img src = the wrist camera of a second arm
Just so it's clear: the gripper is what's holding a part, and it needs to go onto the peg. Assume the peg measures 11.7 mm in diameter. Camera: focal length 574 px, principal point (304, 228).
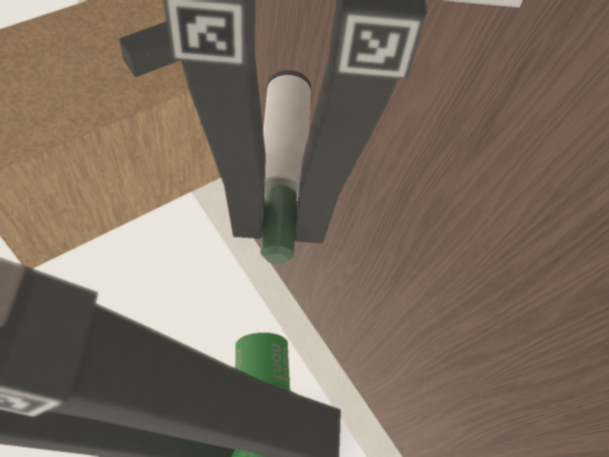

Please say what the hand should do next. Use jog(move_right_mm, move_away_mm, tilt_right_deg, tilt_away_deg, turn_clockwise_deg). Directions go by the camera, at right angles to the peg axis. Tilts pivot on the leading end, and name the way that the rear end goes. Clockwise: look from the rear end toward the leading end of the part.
jog(2.9, -5.0, -5, 5, 0)
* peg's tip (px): (276, 259)
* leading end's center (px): (261, 343)
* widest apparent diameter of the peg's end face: 22 px
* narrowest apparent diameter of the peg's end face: 11 px
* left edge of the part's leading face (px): (235, 343)
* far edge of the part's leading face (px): (261, 354)
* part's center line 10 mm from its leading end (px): (262, 373)
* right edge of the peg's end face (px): (288, 260)
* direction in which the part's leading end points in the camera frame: [-0.06, -0.81, 0.58]
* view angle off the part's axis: 65°
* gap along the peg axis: 28.3 mm
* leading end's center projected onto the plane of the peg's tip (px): (268, 265)
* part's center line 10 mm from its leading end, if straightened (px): (259, 373)
